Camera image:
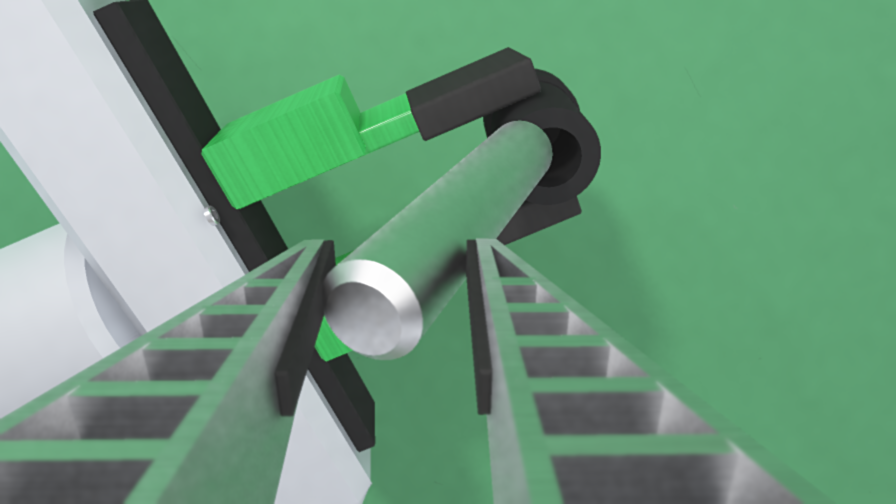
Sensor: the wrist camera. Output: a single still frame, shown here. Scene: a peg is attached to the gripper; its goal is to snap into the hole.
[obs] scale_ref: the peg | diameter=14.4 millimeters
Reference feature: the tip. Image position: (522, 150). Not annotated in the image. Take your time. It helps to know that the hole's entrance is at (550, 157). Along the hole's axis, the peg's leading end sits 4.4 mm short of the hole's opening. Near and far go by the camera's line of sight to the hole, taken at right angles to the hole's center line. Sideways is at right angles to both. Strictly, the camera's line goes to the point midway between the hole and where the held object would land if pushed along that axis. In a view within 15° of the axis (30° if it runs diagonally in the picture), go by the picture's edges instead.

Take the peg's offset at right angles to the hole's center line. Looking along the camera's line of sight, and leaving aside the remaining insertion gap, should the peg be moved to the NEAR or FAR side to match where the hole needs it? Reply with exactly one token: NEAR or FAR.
FAR
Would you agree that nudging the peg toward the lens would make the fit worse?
Yes
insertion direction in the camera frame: [-0.01, -0.43, 0.90]
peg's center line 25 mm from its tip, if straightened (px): (538, 188)
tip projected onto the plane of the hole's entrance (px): (520, 144)
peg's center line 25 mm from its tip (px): (490, 184)
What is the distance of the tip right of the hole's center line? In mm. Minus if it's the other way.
-5
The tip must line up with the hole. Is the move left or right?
right
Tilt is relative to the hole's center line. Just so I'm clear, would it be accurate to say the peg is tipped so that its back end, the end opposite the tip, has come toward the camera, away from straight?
Yes
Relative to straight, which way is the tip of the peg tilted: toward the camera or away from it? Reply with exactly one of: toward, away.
away
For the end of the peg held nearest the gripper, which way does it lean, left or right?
left
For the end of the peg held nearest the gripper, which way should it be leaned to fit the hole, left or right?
right
